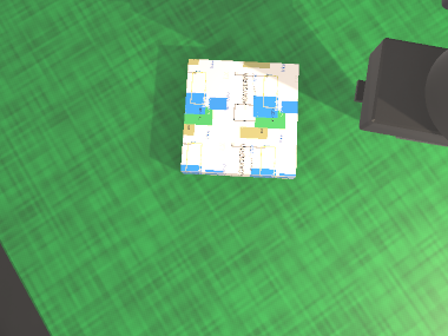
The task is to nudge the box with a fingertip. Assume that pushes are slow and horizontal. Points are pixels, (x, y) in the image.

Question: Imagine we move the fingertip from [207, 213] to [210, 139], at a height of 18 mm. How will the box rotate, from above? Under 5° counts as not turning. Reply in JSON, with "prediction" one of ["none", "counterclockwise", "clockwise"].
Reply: {"prediction": "clockwise"}
